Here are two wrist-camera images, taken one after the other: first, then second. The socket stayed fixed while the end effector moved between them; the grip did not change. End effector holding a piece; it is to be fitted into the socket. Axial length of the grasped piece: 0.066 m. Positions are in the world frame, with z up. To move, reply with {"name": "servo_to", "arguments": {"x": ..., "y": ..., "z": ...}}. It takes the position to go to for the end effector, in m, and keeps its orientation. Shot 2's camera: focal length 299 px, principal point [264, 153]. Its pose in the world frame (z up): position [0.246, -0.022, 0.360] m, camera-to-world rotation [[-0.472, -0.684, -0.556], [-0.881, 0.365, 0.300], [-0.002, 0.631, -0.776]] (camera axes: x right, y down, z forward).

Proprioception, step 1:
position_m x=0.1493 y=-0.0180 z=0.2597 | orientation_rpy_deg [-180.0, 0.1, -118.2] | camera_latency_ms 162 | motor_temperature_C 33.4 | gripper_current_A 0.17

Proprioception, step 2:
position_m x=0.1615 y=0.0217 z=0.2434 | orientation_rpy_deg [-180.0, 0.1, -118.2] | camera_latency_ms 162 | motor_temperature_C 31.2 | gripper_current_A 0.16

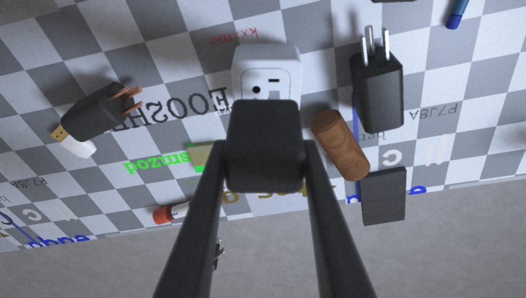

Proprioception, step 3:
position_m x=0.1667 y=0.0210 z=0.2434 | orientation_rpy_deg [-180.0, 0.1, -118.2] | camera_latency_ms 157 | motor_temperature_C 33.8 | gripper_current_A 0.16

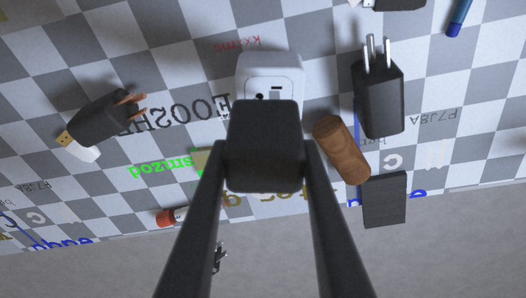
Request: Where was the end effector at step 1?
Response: x=0.1493 y=-0.0180 z=0.2597
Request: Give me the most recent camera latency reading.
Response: 157 ms
